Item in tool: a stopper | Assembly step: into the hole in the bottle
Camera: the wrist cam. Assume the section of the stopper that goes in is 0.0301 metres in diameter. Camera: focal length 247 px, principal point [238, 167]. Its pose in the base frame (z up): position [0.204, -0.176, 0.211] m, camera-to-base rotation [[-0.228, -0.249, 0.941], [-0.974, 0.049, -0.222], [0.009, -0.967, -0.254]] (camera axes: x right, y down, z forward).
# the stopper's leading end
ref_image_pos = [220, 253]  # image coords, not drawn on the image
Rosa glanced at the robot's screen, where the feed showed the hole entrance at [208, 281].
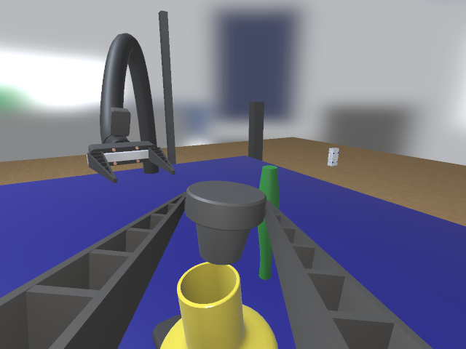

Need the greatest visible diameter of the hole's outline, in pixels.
57

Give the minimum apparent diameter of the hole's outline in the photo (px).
39

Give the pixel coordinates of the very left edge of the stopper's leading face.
[199, 252]

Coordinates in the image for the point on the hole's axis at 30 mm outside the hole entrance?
[202, 233]

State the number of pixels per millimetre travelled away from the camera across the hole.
1.3

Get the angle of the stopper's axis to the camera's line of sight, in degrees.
60

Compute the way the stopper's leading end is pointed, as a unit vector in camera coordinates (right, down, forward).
[-0.11, 0.98, 0.19]

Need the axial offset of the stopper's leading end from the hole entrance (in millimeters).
13

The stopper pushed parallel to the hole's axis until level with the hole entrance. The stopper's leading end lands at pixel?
[222, 272]

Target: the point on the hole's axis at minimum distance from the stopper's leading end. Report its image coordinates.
[206, 260]

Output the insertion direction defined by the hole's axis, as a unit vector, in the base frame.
[0.02, -0.09, -1.00]

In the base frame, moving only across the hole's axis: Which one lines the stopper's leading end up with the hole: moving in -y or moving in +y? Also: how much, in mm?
8 mm +y

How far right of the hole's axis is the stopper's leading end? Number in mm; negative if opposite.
8

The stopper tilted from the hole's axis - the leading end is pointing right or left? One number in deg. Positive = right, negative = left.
-11

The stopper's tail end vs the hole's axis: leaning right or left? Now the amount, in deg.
11° right

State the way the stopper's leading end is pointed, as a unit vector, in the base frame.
[-0.04, 0.11, -0.99]

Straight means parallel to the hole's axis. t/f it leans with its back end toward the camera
false

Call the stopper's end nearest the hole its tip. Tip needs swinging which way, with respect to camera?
Away from the camera.

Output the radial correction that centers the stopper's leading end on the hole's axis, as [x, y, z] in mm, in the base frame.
[-4.2, 8.4, -0.8]

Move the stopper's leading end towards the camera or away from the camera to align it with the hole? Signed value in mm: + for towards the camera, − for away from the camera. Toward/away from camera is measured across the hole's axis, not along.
5

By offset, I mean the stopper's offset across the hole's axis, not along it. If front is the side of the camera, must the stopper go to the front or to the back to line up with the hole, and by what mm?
To the front, 5 mm.
